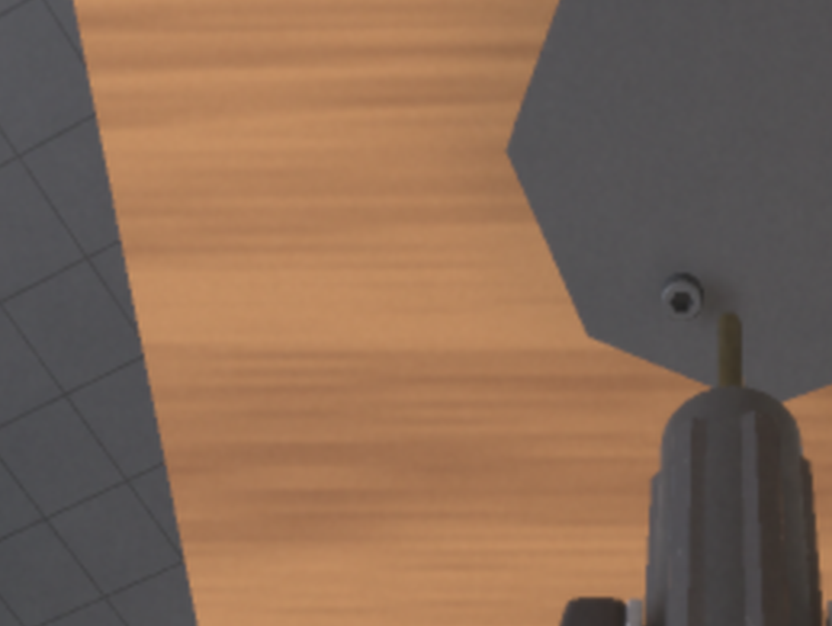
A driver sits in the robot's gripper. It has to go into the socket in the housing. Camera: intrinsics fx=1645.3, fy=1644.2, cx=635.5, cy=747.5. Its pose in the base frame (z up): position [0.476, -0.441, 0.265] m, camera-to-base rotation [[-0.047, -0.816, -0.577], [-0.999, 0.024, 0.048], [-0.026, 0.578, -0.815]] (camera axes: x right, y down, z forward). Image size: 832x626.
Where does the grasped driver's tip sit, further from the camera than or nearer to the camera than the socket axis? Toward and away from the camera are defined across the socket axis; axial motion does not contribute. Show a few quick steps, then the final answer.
Tip at (729, 321), socket at (681, 302)
Gap along the axis ≈ 16.2 mm
Pushed straight in, it lands at (727, 282)
Its miss has a component of 18.7 px nearer to the camera
Scale that way ≈ 6.47 px/mm
Offset = 18.7 / 6.47 = 2.9 mm
Answer: nearer
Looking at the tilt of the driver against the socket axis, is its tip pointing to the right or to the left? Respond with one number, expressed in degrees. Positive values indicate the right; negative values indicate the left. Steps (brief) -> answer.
Tip at (729, 321)
50 mm back along its center line: (732, 519)
If it were straight, that would be at (738, 478)
The difference has a component of 6.5 px to the left
At about 8.47 px/mm, that's 6.5 / 8.47 = 0.8 mm
Its rear end leans asin(0.8 / 50) = 1° that way, so its tip points to the right
Answer: +1
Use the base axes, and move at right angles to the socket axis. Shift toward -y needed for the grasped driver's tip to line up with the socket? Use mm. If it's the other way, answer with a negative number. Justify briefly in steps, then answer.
Move to the right ≈ -6.9 mm, along [0.00, -1.00, 0.00]
Move further from the camera ≈ 2.9 mm, along [-1.00, 0.00, 0.00]
y: -6.9 × -1.0 + 2.9 × 0.0 = 6.9 mm
Answer: -6.9
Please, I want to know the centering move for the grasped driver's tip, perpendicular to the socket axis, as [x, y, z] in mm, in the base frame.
[-2.9, 6.9, 0.0]
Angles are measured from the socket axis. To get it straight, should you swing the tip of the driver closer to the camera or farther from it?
farther
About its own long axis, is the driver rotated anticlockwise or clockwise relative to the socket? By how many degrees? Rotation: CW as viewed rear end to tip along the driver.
Hard to tell from this view: somewhere between 8 degrees clockwise and 27 degrees anticlockwise. I'd look again from closer, or from another side.
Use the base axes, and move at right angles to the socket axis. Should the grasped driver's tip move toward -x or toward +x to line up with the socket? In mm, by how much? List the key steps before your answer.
Move to the right ≈ -6.9 mm, along [0.00, -1.00, 0.00]
Move further from the camera ≈ 2.9 mm, along [-1.00, 0.00, 0.00]
x: -6.9 × 0.0 + 2.9 × -1.0 = -2.9 mm
Answer: 2.9 mm -x
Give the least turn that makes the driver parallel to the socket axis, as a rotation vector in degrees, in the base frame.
[1, 6, 0]
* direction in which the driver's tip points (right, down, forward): [0.04, -0.67, 0.75]
